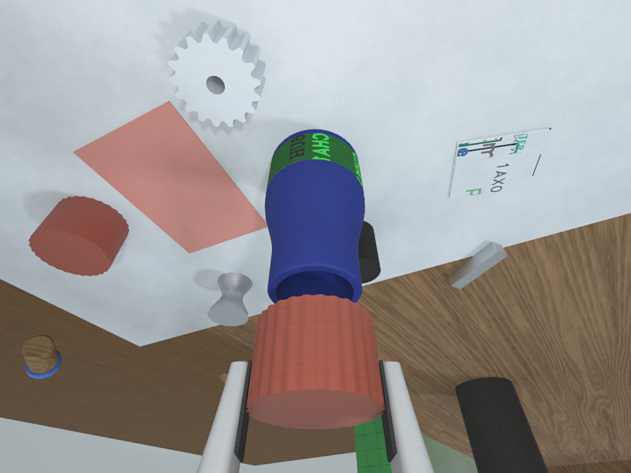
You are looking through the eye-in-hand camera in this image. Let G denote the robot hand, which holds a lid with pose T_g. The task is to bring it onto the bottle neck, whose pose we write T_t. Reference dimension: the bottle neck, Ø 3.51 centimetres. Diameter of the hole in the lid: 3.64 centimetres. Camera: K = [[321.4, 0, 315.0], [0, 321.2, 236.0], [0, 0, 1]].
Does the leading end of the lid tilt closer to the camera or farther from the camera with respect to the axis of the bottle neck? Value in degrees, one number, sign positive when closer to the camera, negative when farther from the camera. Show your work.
If it were straight, the lid would be seen about 62° from end-on
It's seen about 62° from end-on
Its back end leans 62 - 62 = 0°
Answer: 0
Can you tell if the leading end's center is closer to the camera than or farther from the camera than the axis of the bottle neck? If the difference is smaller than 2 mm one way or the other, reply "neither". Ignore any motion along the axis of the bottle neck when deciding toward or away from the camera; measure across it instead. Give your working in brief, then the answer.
Leading end at [315, 326], bottle neck at [314, 294]
Gap along the axis ≈ 11.2 mm
Pushed straight on, it lands at [315, 298]
Its miss has a component of 4.4 px farther from the camera
Scale that way ≈ 1.47 px/mm
Offset = 4.4 / 1.47 = 3.0 mm
Answer: Farther
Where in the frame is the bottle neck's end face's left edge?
[269, 294]
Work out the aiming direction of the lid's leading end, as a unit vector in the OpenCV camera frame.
[0.00, -0.73, 0.69]
